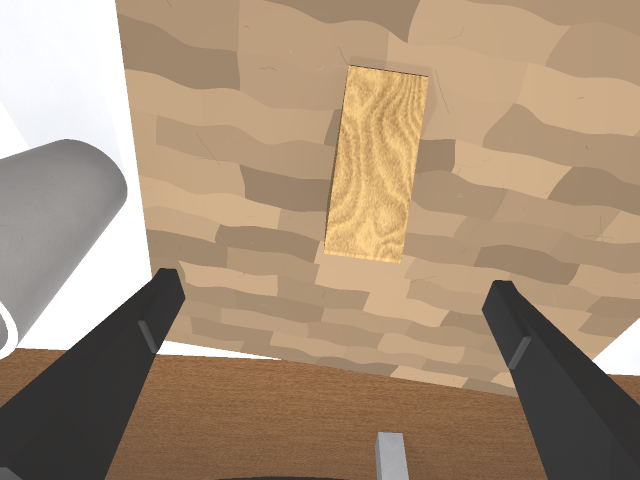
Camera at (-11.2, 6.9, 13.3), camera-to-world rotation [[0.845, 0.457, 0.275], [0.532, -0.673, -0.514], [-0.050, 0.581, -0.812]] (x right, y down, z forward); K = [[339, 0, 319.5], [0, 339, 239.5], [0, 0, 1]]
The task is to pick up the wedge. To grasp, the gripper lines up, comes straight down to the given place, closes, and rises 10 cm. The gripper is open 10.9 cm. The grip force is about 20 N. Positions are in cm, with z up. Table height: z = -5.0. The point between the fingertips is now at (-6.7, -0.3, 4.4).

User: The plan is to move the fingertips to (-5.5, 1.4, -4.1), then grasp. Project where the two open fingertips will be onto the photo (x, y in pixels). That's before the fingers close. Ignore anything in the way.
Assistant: (270, 168) and (471, 173)

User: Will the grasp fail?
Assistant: No.
